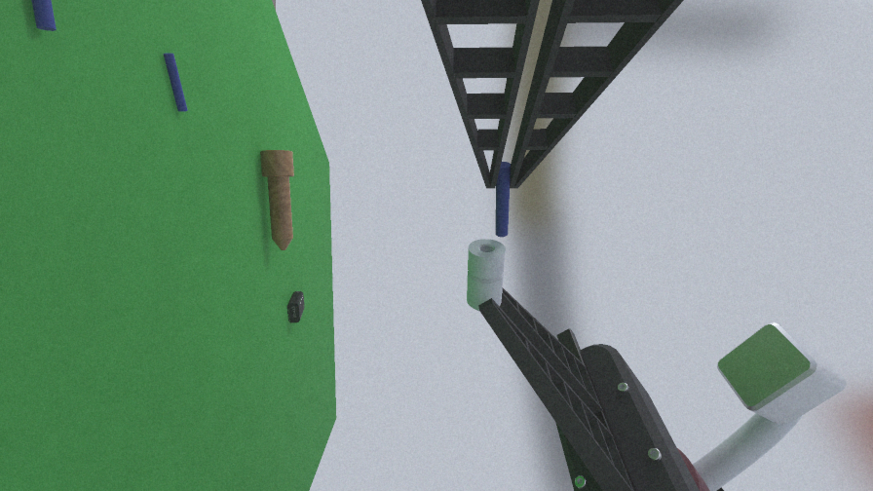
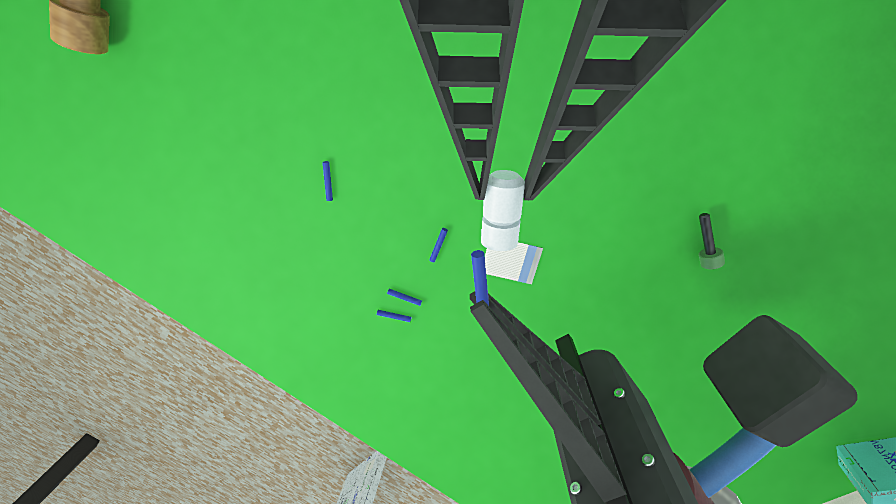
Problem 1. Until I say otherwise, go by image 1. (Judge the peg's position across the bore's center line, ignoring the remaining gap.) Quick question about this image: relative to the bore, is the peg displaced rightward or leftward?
It's displaced rightward.
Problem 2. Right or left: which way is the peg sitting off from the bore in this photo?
right
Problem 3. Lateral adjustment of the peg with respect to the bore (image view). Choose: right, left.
Left
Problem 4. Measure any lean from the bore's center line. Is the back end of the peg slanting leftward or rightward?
It slants leftward.
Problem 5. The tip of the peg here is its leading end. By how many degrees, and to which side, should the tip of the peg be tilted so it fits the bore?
2° to the left
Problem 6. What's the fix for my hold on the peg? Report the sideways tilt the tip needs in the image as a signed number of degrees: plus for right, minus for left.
-2°
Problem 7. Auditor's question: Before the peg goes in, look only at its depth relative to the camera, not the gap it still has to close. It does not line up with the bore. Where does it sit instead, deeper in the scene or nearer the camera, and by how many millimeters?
Deeper in the scene, 8.4 mm
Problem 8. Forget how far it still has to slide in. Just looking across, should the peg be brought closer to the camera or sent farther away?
closer
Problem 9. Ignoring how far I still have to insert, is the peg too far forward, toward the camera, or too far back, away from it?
It's too far back.
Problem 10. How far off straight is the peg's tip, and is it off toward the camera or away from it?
9°, away from the camera
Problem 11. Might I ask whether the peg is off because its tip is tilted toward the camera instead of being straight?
No
